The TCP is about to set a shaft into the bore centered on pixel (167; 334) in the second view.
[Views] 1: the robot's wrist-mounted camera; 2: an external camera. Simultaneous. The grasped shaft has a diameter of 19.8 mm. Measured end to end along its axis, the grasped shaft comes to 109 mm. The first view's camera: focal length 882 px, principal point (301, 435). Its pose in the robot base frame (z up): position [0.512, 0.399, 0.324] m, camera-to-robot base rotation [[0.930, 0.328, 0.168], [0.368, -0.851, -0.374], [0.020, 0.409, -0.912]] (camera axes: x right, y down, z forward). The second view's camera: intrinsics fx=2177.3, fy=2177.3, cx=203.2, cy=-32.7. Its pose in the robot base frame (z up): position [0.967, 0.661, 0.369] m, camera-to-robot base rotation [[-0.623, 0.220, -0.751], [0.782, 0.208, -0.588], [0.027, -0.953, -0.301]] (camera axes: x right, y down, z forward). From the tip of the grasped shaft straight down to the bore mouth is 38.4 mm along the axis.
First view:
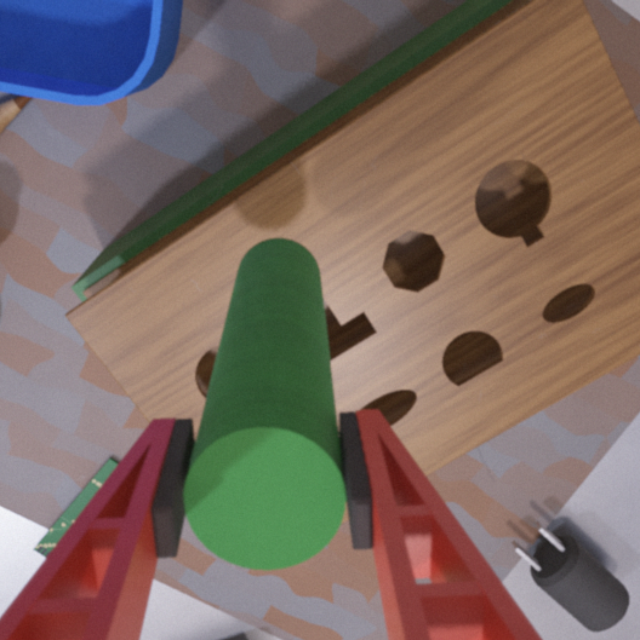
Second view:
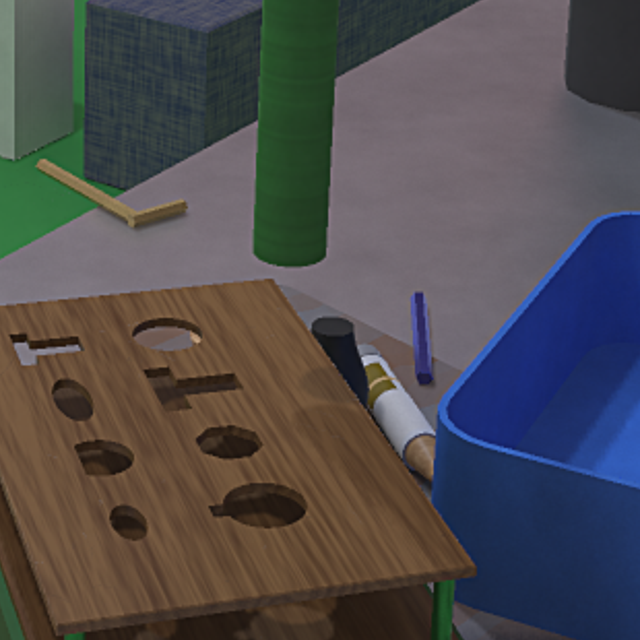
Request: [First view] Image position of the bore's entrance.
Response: (229, 376)
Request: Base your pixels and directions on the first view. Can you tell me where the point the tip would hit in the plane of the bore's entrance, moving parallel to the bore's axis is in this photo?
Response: (279, 245)
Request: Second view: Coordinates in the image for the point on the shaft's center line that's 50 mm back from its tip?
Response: (297, 76)
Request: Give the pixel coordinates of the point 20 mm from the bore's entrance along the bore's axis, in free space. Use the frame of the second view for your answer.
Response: (168, 270)
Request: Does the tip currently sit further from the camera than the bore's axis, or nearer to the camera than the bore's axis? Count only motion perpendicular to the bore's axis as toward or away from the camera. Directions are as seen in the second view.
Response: Nearer
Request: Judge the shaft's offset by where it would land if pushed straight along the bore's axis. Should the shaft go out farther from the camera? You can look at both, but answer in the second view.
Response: Yes
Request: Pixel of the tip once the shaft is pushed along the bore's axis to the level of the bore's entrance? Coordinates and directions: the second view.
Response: (283, 379)
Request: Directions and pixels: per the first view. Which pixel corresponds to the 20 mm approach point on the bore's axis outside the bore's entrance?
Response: (225, 402)
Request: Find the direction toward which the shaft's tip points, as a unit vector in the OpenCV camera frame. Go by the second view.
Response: [-0.03, 0.96, 0.29]
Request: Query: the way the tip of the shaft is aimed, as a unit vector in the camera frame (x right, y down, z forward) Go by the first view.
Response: [-0.01, -0.41, 0.91]
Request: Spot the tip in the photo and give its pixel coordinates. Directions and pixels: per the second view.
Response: (289, 251)
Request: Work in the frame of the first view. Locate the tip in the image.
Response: (278, 279)
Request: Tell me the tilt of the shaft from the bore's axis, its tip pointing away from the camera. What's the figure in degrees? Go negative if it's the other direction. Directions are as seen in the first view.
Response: 0
